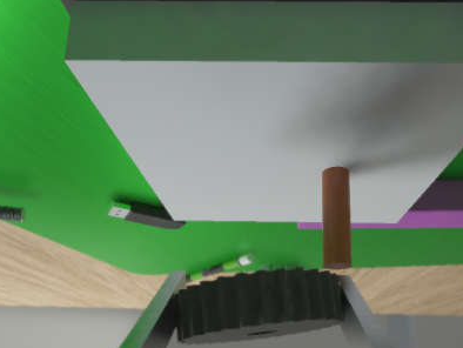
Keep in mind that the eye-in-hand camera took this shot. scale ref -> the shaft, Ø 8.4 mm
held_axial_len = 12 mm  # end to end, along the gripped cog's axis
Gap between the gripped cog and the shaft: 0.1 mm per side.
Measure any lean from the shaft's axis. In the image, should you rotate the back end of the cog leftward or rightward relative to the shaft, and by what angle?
Leftward, 8°
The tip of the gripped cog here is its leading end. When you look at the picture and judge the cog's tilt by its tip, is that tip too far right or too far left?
The tip is too far left.
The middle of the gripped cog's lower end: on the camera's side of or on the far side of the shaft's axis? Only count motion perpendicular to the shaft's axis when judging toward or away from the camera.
Camera's side
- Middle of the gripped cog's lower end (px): [256, 289]
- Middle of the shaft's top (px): [337, 266]
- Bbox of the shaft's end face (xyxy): [322, 262, 352, 269]
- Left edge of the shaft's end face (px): [322, 266]
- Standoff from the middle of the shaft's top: 8.0 mm
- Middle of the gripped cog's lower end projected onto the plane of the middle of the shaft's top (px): [257, 261]
